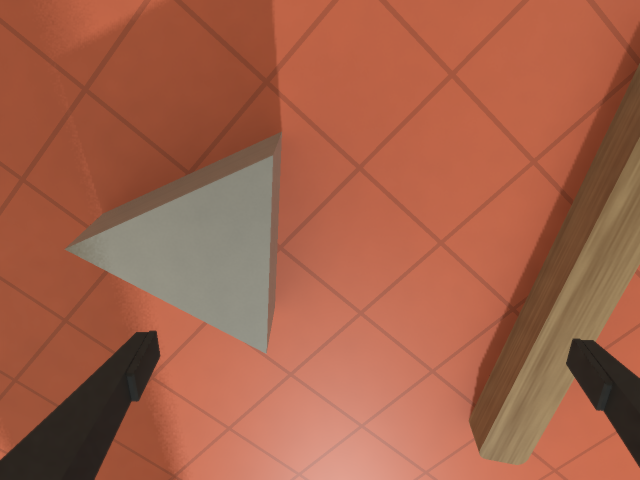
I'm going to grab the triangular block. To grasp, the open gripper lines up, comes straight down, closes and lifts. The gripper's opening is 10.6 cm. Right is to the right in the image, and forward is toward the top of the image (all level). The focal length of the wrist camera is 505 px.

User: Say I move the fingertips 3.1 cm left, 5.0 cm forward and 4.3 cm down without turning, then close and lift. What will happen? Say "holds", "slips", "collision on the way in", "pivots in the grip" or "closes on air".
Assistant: closes on air

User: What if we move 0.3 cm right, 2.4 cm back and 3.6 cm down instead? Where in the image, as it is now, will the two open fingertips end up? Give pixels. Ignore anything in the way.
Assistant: [207, 336] and [516, 342]

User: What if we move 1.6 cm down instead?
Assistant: [176, 309] and [544, 315]
